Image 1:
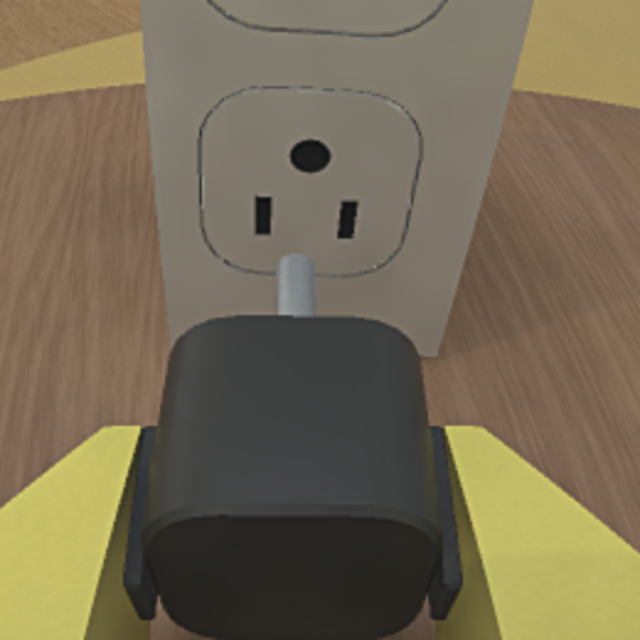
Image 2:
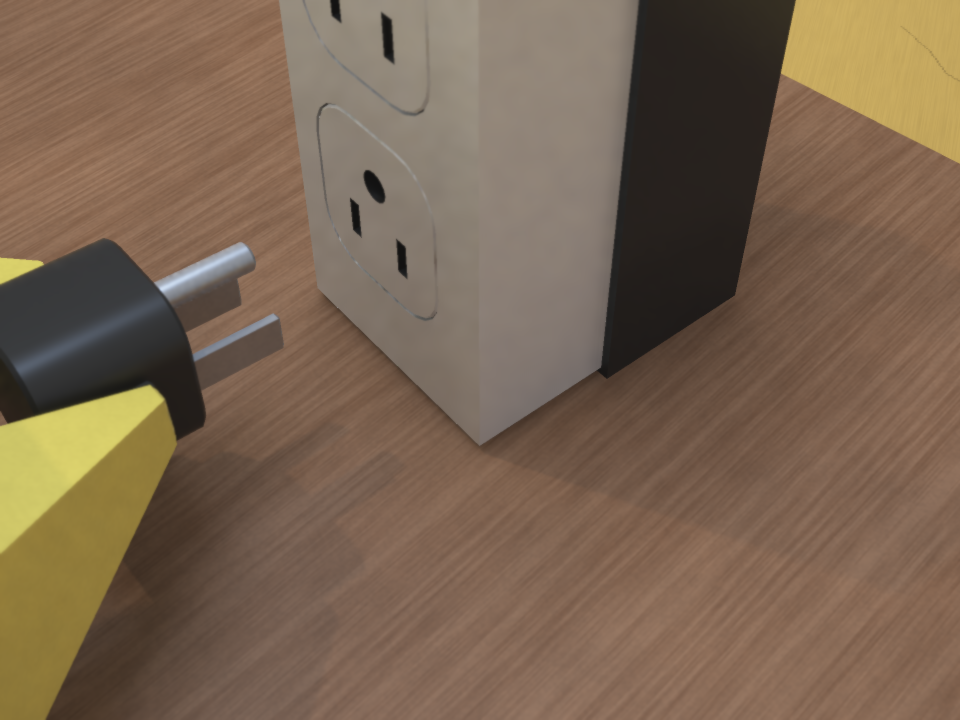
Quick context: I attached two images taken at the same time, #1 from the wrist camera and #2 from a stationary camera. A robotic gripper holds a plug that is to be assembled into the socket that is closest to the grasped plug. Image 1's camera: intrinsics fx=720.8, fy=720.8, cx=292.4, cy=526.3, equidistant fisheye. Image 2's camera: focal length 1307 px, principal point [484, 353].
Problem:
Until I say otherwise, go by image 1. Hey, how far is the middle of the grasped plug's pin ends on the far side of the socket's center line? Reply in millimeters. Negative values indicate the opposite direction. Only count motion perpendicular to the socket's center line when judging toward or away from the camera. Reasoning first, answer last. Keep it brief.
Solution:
Image 1: tip at [295, 302], socket at [307, 190]
Image 2: tip at [254, 283], socket at [376, 214]
Let g be the gap along the axis, d the offset away from image 1's camera, and s the offset to the right in image 1
s ≈ -1.8 mm
In image 1 it looks 14.4 mm out along the axis: 0.55 g + 0.84 d + 0.01 s = 14.4
In image 2 it looks 21.7 mm out along the axis: 0.91 g + 0.28 d - 0.3 s = 21.7
Solving: g = 22.5 mm, d = 2.4 mm
=> 2.4
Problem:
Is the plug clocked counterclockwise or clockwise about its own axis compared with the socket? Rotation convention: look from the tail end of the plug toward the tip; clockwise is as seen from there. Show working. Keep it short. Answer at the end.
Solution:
Across its tip, its midline runs from [239, 302] to [352, 303]
Matched to the socket, that would run from [239, 300] to [351, 305]
So it's rolled about 3° counterclockwise
=> Counterclockwise
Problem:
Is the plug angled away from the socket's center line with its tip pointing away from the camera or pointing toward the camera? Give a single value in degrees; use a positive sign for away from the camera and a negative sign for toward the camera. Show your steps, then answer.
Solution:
Tip at [295, 302]
30 mm back along its center line: [293, 499]
If it were straight, that would be at [296, 504]
The difference has a component of 4.5 px toward the camera
At about 5.27 px/mm, that's 4.5 / 5.27 = 0.9 mm
Its tail end leans asin(0.9 / 30) = 2° that way, so its tip points away from the camera
=> 2
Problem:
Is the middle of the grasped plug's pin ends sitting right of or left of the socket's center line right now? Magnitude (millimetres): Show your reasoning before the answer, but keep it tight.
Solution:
Tip at [295, 302], socket at [307, 190]
Gap along the axis ≈ 22.4 mm
Pushed straight in, it lands at [295, 204]
Its miss has a component of 12.4 px left
Scale that way ≈ 6.83 px/mm
Offset = 12.4 / 6.83 = 1.8 mm
=> 1.8 mm left
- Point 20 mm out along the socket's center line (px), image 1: [309, 275]
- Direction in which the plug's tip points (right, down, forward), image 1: [0.01, -0.85, 0.53]
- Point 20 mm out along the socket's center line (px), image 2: [271, 270]
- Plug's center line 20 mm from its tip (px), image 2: [138, 340]
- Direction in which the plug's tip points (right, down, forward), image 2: [0.78, -0.45, 0.43]
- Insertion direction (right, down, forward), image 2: [0.77, -0.47, 0.42]
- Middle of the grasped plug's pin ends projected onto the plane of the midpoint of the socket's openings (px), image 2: [371, 221]
